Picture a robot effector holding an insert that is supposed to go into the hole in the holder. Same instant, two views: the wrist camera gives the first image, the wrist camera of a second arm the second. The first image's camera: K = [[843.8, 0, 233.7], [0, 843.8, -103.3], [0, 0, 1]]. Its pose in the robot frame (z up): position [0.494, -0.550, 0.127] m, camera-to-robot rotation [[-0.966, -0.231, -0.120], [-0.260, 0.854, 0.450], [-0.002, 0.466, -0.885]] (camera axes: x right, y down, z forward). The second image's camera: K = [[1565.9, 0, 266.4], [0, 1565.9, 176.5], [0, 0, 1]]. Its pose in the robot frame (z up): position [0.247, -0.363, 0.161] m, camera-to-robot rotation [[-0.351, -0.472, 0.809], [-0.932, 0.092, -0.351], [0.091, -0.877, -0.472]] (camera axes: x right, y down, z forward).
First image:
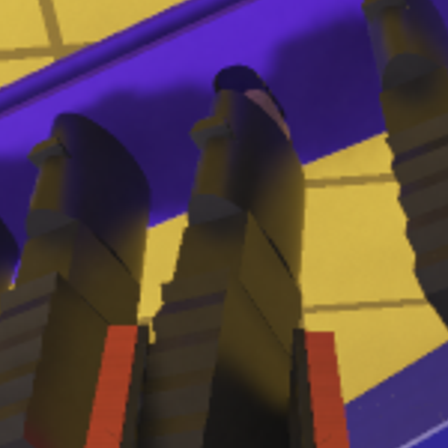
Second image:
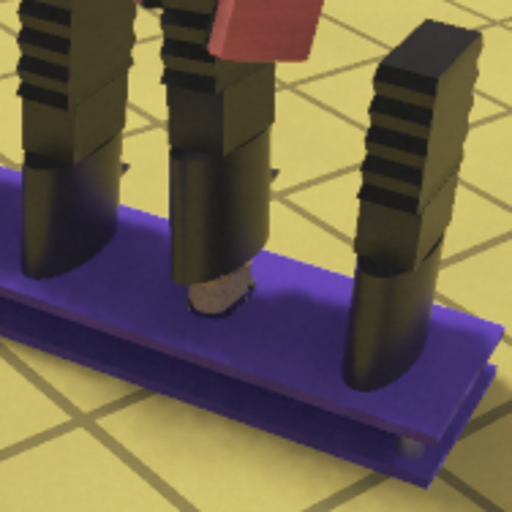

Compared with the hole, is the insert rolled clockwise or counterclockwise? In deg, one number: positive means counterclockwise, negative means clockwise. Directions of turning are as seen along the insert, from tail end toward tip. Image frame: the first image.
-2.9
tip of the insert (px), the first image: x=264, y=117
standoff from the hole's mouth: 2 mm
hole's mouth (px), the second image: x=222, y=294

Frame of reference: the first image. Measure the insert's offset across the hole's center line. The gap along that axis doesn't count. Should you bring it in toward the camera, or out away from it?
In toward the camera

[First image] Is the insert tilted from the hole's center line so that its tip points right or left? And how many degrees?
right, 7.3°

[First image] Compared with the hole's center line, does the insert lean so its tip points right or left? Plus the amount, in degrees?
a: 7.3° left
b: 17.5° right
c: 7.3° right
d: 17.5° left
c
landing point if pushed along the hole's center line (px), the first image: x=264, y=110
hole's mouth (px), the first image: x=249, y=100
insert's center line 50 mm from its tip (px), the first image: x=225, y=390
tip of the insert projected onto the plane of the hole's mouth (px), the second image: x=220, y=305

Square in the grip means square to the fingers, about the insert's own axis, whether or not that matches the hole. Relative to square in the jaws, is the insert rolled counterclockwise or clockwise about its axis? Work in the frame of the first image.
counterclockwise
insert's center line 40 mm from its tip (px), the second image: x=222, y=80

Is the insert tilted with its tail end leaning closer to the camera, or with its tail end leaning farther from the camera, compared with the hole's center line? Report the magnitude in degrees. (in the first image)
closer, 0.4°
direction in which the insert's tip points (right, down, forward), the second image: [-0.02, 0.93, 0.38]
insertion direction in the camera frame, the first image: [0.00, -0.47, 0.88]
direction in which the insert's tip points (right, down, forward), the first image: [0.13, -0.46, 0.88]
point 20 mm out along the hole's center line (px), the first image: x=250, y=186
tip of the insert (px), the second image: x=220, y=297

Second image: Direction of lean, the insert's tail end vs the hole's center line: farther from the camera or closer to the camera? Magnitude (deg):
farther, 5.9°

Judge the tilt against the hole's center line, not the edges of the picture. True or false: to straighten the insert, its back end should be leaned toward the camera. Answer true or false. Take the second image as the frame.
true
